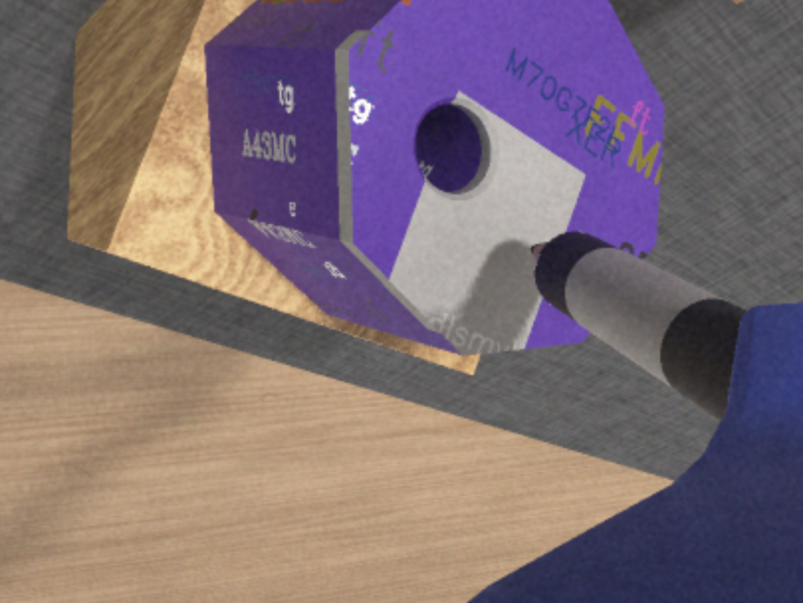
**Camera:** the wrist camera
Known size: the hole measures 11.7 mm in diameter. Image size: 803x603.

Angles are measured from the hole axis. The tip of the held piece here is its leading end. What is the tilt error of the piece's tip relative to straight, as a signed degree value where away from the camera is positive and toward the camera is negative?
+20°
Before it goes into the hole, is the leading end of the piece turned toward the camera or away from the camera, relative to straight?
away
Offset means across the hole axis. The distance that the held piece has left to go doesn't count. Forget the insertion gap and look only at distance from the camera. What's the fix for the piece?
Move it toward the camera.
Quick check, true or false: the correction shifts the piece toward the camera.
True
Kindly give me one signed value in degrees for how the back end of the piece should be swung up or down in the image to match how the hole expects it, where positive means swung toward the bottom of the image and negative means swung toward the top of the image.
-6°
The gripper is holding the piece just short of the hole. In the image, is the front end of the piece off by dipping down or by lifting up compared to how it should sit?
up
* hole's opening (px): [458, 149]
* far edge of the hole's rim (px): [494, 157]
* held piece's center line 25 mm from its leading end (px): [603, 289]
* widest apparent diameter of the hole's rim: 91 px
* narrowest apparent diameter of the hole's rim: 75 px
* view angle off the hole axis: 36 degrees
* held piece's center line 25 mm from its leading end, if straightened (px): [660, 273]
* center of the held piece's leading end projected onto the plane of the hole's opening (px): [526, 247]
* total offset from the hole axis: 17 mm
